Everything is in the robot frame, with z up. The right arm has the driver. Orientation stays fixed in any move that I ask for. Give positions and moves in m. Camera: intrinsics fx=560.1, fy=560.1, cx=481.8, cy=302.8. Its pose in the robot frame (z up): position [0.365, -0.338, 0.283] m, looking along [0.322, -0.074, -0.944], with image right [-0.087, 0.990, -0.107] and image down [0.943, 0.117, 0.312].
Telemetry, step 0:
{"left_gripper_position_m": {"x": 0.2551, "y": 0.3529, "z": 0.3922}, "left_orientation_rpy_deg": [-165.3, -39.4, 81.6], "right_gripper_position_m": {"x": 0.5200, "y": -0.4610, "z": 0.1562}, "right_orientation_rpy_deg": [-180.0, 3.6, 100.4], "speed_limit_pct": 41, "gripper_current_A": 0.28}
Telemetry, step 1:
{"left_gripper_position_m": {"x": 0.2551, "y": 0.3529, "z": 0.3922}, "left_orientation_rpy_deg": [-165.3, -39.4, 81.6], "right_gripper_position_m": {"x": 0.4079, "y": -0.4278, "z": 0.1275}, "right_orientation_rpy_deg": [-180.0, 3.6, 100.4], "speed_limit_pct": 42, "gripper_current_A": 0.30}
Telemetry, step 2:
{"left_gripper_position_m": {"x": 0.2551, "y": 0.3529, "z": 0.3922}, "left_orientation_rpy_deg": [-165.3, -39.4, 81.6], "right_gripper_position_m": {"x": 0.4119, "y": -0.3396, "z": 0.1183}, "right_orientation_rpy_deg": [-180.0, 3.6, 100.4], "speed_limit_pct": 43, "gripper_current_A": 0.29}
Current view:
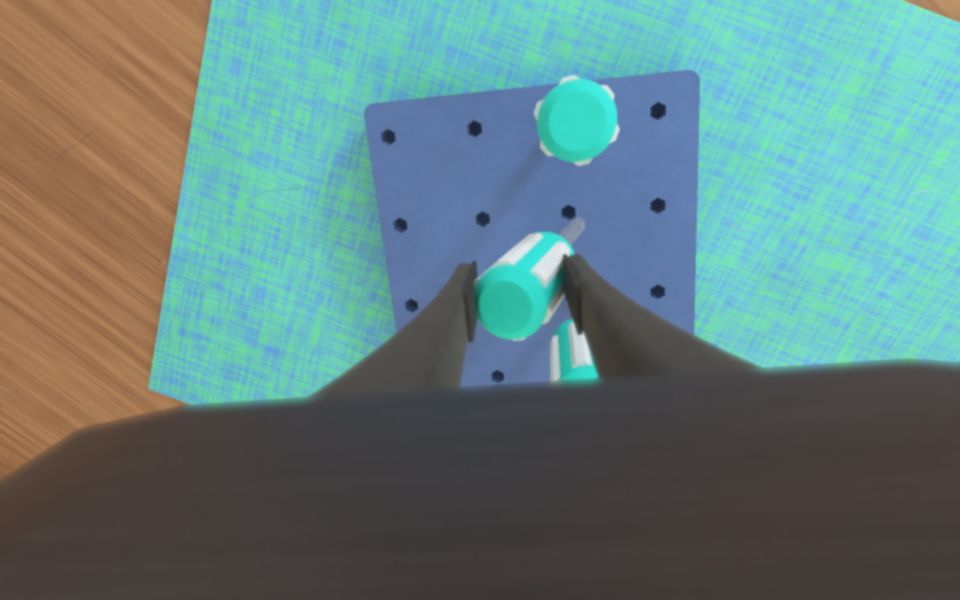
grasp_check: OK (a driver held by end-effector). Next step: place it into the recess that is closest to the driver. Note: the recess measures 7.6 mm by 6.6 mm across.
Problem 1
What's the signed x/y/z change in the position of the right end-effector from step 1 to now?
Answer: {"x": 0.0040, "y": 0.0882, "z": -0.0092}
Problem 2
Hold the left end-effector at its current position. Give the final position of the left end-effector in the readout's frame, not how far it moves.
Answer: {"x": 0.2551, "y": 0.3529, "z": 0.3922}
